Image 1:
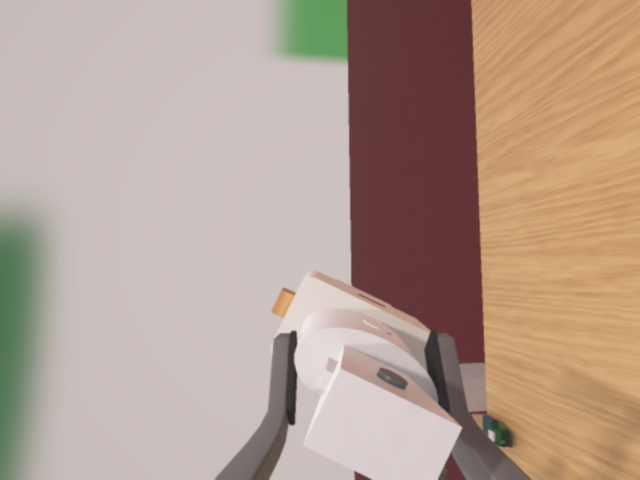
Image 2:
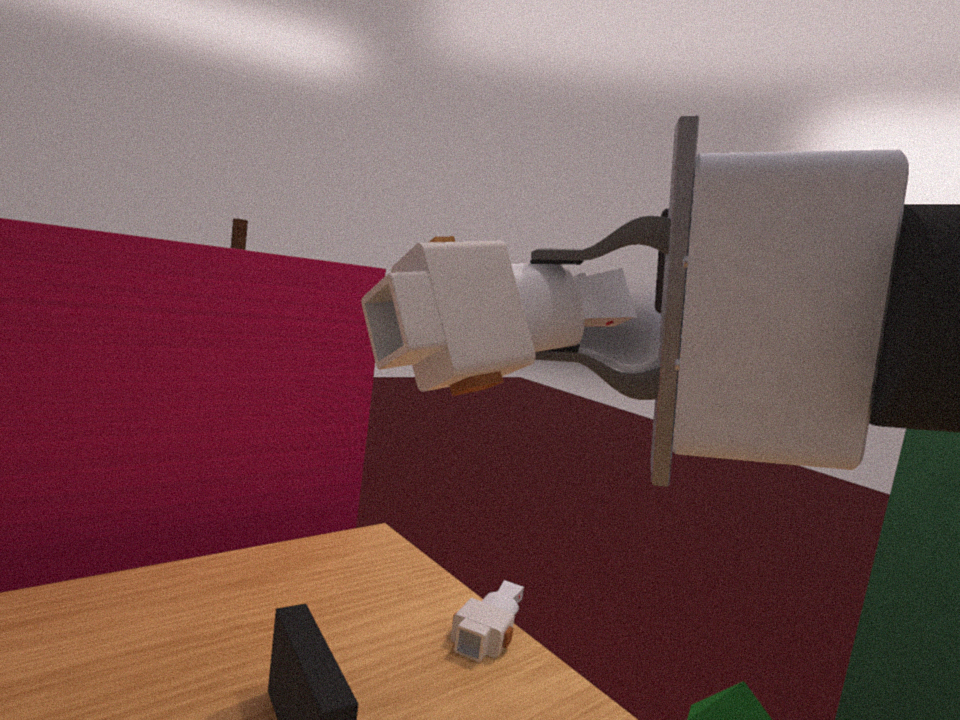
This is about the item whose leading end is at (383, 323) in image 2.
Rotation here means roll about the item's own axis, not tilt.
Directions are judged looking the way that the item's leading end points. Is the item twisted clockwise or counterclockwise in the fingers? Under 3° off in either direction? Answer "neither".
clockwise
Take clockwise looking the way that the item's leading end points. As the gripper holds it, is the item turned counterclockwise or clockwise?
clockwise
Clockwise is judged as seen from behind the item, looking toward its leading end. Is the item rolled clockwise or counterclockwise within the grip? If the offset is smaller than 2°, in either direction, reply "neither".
clockwise
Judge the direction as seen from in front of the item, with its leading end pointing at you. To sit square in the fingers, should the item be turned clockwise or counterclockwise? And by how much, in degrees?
clockwise, 26°
